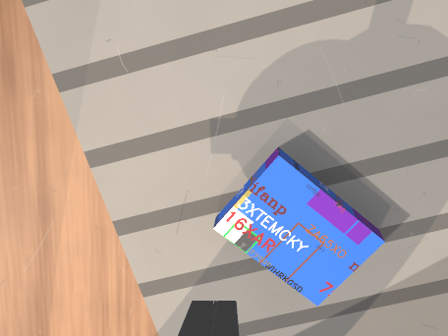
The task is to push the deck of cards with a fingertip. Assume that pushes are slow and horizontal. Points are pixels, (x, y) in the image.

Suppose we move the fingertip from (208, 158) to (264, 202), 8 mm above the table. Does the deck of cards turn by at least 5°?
No
